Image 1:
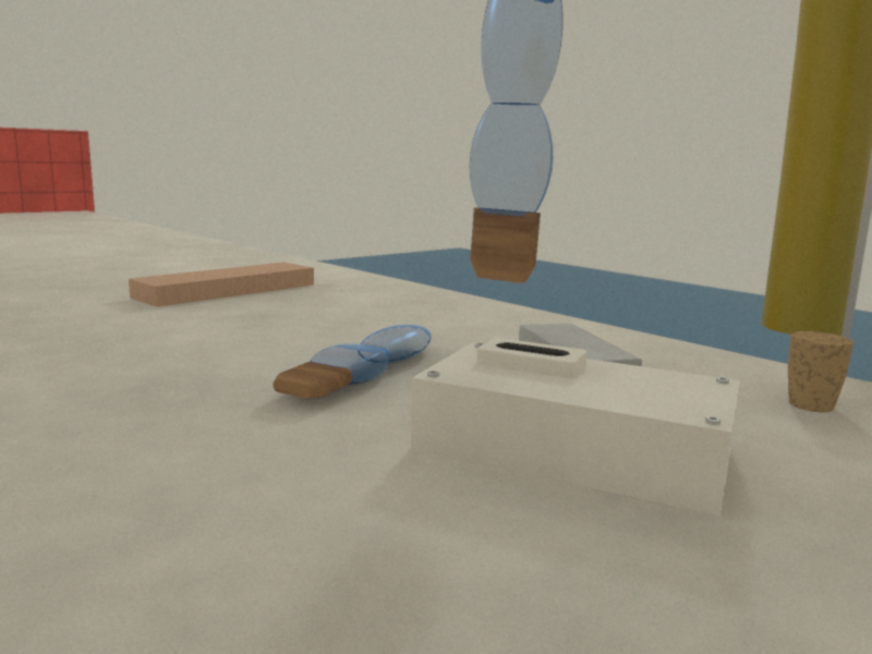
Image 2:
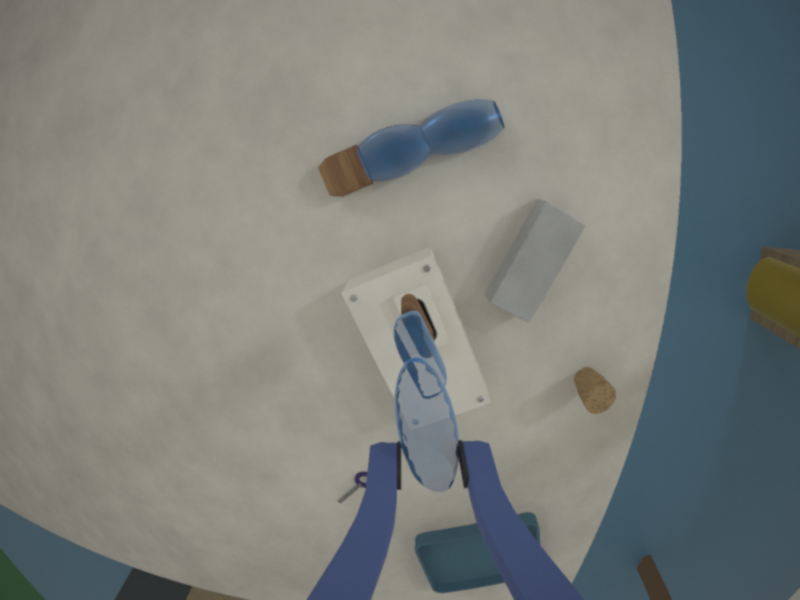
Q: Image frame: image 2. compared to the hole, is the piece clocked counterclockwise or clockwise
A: counterclockwise
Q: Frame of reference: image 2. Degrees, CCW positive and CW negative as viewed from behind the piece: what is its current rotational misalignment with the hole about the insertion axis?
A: 2.4°
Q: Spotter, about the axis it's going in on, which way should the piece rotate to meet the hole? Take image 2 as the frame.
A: Clockwise
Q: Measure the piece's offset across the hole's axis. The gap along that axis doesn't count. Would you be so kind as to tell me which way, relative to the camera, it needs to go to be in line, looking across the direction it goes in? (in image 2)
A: Away from the camera
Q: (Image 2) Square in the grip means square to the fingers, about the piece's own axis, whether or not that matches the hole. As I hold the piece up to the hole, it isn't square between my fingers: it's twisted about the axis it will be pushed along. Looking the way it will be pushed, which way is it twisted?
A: Counterclockwise
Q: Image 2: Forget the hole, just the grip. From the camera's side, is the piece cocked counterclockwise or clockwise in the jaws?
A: counterclockwise
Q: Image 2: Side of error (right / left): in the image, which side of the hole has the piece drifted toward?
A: Left
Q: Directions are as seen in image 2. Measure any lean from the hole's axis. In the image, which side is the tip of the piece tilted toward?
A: Left
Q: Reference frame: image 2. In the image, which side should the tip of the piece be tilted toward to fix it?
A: Right
